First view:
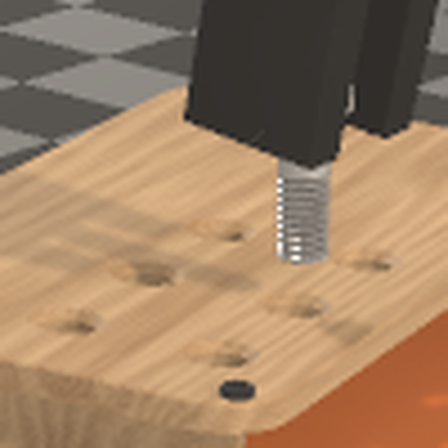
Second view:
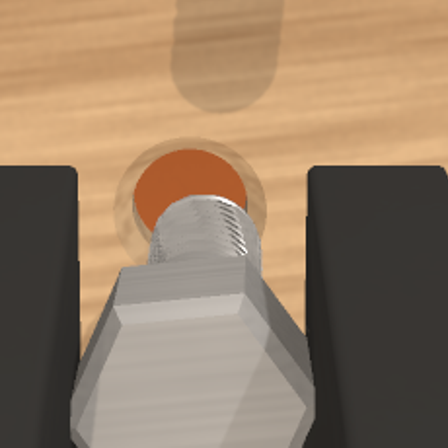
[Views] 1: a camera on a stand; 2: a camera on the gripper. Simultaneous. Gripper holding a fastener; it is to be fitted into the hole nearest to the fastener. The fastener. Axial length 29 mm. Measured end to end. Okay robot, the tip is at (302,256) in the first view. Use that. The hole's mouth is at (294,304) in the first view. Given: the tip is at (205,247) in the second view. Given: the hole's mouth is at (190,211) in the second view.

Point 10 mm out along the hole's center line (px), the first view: (300,237)
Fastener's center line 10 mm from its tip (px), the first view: (303,188)
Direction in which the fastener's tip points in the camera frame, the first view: [-0.02, 1.00, 0.07]
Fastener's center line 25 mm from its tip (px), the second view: (193,390)
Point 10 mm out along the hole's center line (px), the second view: (189,263)
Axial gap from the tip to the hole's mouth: 7 mm
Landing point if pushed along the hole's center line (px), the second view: (205,212)
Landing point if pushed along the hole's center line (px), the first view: (298,302)
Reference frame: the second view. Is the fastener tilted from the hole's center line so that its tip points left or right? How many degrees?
Right, 2 degrees
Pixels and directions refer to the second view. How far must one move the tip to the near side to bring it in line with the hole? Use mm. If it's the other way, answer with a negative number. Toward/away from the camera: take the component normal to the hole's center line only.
0
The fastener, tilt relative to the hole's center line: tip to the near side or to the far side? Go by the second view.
Far side
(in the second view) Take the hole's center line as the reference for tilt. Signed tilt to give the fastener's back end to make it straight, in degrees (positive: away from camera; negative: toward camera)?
+3°
